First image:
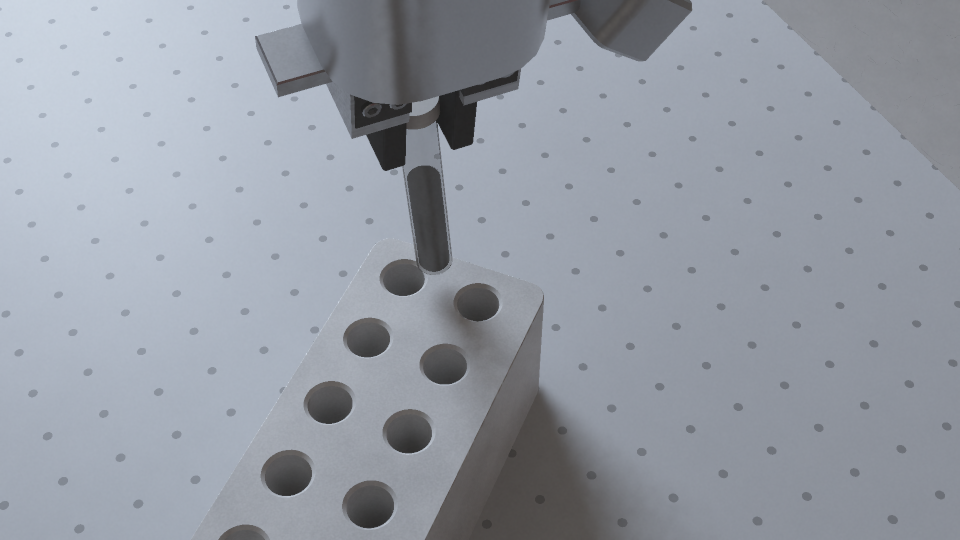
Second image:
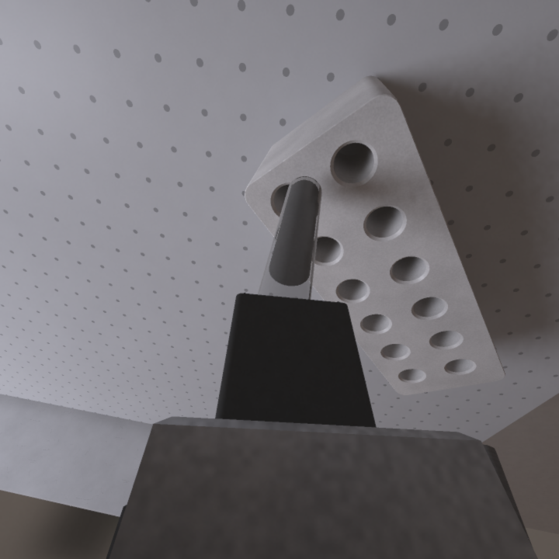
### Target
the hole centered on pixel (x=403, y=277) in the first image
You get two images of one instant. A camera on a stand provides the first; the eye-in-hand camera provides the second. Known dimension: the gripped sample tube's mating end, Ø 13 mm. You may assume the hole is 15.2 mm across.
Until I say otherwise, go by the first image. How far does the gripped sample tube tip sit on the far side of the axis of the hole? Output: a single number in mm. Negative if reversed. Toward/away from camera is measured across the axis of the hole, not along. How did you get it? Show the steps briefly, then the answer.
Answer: The first image: tip at (434, 262), hole at (403, 277)
The second image: tip at (304, 191), hole at (290, 202)
Let g be the gap along the axis, d the offset away from the first image's camera, and s the offset to the right in the first image
s ≈ 11.4 mm
In the first image it looks 4.7 mm out along the axis: 0.63 g + 0.78 d - 0.02 s = 4.7
In the second image it looks 4.1 mm across the axis (right is positive): -0.98 d + 0.22 s = 4.1
Solving: g = 9.8 mm, d = -1.6 mm
=> -1.6
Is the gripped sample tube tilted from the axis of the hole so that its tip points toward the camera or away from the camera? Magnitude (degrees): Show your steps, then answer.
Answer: If it were straight, the gripped sample tube would be seen about 40° from end-on
It's seen about 38° from end-on
Its rear end leans 40 - 38 = 2° toward the camera, so its tip points away from the camera
=> 2° away
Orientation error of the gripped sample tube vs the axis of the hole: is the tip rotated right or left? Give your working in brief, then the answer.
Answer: Tip at (434, 262)
50 mm back along its center line: (422, 168)
If it were straight, that would be at (430, 164)
The difference has a component of 7.8 px left
At about 3.07 px/mm, that's 7.8 / 3.07 = 2.5 mm
Its rear end leans asin(2.5 / 50) = 3° that way, so its tip points right
=> right
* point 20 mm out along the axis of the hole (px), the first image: (401, 241)
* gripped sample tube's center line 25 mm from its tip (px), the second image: (297, 228)
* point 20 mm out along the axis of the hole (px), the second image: (283, 226)
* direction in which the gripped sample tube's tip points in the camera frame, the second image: [0.15, -0.69, 0.70]
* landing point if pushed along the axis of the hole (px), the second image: (307, 182)
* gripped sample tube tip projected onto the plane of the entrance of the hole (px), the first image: (435, 279)
